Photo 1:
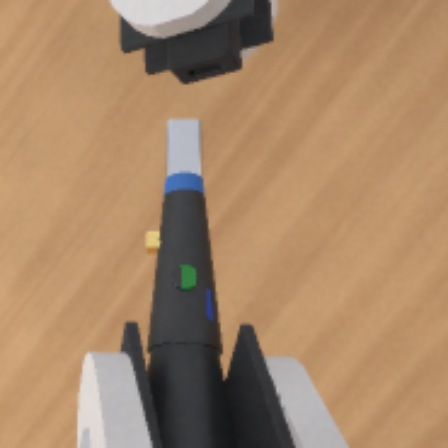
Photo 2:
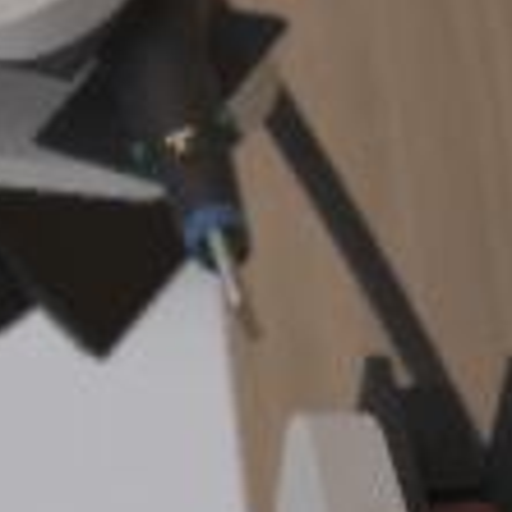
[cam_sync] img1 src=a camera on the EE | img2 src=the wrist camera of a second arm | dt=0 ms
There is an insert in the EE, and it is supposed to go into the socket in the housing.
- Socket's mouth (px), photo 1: [204, 70]
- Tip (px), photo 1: [184, 121]
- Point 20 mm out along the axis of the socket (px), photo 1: [210, 221]
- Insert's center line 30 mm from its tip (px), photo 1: [184, 377]
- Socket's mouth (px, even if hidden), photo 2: [393, 431]
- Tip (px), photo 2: [247, 322]
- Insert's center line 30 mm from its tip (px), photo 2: [161, 68]
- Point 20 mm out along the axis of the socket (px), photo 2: [322, 224]
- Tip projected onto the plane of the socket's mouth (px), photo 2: [277, 434]
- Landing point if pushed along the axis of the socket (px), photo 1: [181, 45]

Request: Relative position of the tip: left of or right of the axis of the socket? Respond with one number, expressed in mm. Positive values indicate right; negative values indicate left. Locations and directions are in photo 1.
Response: -2.6

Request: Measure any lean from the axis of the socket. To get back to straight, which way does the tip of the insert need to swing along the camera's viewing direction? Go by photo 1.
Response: Toward the camera

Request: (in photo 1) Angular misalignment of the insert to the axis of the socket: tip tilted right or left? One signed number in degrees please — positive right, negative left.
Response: +1

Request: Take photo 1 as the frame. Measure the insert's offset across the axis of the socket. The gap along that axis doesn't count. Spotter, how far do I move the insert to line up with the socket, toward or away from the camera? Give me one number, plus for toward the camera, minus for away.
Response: -6.2 mm

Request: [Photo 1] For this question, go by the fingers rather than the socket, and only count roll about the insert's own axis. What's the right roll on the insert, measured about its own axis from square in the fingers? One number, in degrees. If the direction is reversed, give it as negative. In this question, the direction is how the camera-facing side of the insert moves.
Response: -11

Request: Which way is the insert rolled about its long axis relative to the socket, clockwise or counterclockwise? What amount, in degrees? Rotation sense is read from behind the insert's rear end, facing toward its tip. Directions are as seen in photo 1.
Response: Clockwise, 24 degrees

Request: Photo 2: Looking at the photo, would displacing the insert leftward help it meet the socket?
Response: No

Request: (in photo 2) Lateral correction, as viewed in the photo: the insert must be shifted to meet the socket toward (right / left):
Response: Right
